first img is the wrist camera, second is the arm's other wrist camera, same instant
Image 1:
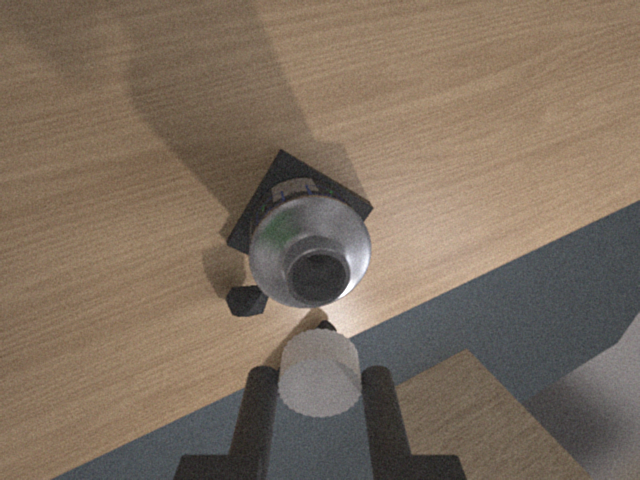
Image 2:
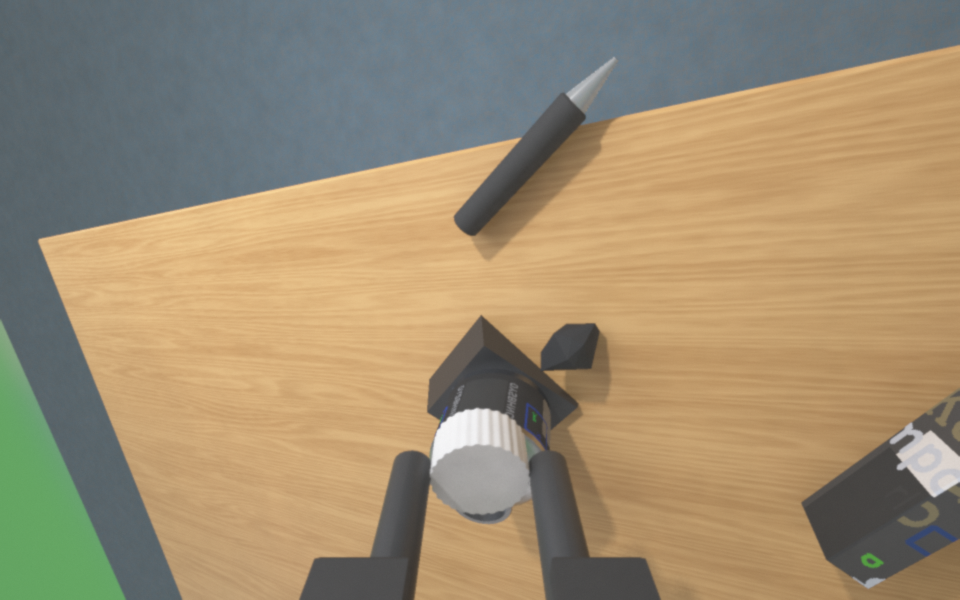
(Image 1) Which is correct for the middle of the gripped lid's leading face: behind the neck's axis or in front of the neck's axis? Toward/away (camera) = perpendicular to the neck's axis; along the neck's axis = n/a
Behind

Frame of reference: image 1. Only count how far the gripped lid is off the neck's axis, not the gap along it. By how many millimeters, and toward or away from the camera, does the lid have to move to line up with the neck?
38.3 mm toward the camera.

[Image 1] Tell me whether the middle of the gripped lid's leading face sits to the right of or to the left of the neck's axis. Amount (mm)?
8.6 mm left

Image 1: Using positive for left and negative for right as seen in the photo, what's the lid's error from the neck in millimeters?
+8.6 mm

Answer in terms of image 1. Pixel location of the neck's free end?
[319, 278]

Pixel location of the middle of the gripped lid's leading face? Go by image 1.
[320, 358]

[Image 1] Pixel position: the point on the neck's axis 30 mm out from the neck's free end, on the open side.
[335, 326]

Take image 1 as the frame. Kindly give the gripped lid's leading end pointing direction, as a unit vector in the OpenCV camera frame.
[0.00, -0.43, 0.90]

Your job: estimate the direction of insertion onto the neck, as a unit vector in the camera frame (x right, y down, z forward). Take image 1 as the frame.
[-0.17, -0.40, 0.90]

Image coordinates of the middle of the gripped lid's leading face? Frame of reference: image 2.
[479, 443]

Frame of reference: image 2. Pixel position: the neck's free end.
[480, 504]

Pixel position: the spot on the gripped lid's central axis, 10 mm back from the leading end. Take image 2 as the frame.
[479, 465]

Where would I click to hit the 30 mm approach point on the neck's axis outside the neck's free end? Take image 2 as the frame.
[466, 580]

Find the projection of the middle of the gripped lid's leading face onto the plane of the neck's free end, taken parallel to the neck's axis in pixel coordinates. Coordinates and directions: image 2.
[481, 437]

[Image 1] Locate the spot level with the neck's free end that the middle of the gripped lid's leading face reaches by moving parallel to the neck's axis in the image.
[318, 353]
